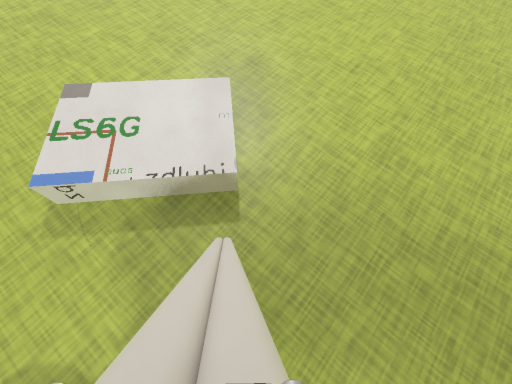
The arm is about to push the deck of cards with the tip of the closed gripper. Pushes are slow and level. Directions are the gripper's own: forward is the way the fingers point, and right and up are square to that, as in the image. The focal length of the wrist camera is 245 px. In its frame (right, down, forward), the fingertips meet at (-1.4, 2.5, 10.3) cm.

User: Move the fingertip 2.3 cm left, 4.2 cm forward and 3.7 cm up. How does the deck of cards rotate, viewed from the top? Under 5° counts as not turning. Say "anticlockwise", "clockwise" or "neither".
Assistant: anticlockwise

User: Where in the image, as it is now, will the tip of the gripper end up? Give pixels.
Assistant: (185, 145)

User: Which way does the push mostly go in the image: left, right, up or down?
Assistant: up

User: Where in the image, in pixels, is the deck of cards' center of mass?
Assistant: (149, 135)

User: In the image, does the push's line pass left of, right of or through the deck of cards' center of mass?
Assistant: Right of it
